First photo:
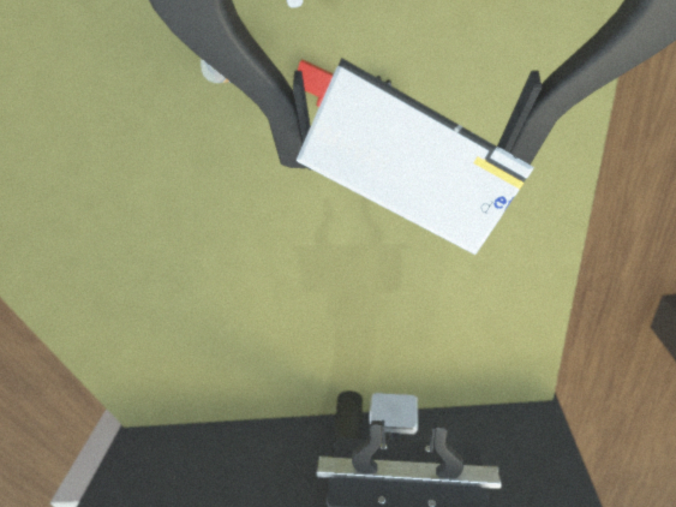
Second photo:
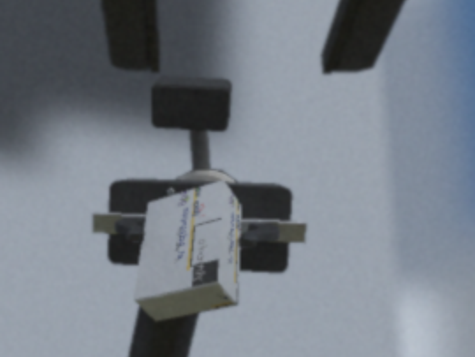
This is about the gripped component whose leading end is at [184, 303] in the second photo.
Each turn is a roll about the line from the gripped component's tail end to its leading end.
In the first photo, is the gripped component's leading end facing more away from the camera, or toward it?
Away
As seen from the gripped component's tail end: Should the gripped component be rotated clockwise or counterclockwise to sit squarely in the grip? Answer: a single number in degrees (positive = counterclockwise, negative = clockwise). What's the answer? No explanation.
27
